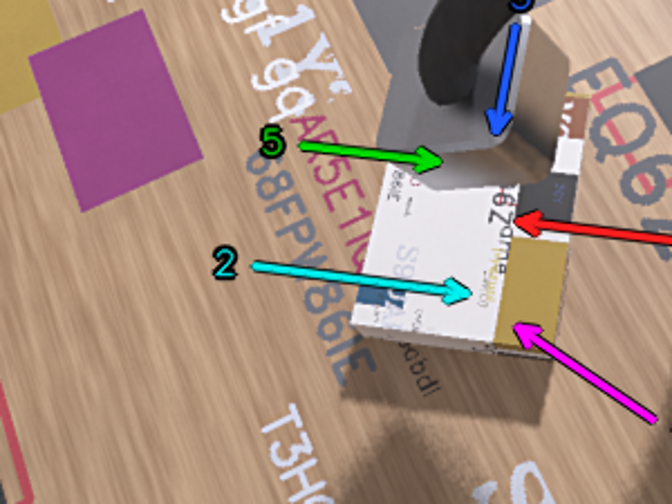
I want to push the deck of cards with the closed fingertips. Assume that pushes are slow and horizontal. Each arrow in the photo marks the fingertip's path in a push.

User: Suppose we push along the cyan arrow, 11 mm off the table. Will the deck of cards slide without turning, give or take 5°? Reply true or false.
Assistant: false

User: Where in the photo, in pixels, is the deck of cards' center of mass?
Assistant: [479, 213]

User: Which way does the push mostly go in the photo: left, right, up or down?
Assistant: right

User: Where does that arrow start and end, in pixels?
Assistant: From [255, 266] to [465, 293]
